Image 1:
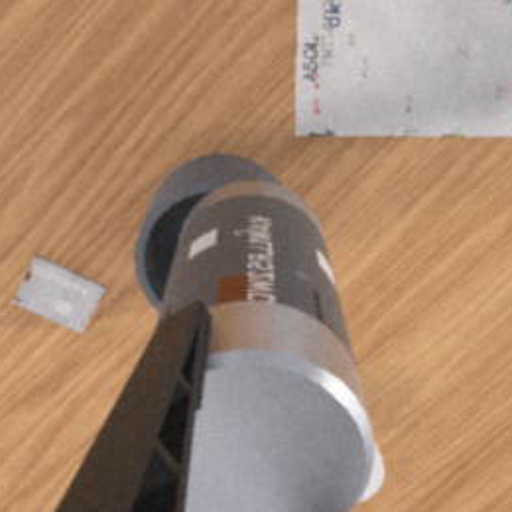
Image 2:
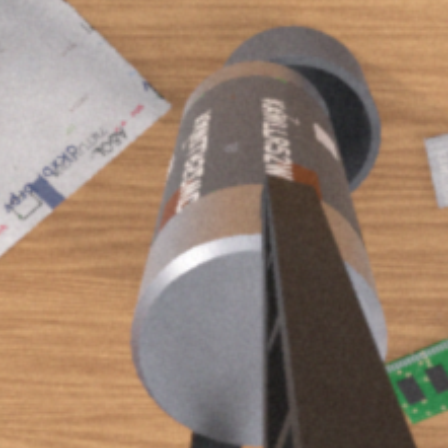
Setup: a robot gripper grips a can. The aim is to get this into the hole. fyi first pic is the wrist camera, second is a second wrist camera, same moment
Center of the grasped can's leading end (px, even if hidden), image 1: (252,246)
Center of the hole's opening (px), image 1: (218,261)
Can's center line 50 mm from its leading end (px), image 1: (251,322)
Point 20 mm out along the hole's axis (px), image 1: (216,287)
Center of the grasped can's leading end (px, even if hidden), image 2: (255,129)
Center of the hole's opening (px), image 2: (294,137)
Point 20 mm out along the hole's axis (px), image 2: (296,164)
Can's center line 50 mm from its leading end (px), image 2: (256,207)
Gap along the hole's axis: 3.2 mm
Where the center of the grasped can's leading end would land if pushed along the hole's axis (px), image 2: (255,125)
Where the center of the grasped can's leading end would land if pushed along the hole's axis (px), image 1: (252,243)
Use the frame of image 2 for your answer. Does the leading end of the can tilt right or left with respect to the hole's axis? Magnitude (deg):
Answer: Left, 2 deg
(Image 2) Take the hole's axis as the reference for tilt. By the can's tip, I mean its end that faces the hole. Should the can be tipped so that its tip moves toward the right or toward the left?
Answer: Its tip should move toward the right.
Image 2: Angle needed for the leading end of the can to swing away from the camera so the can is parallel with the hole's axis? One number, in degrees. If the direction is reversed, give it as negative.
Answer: 0
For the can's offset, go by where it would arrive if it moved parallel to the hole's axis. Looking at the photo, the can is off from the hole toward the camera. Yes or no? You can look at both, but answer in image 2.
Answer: Yes
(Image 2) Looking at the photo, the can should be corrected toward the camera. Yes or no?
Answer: No
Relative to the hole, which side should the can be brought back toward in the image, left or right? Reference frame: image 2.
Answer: Right
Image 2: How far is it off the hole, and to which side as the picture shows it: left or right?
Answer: 13.4 mm to the left
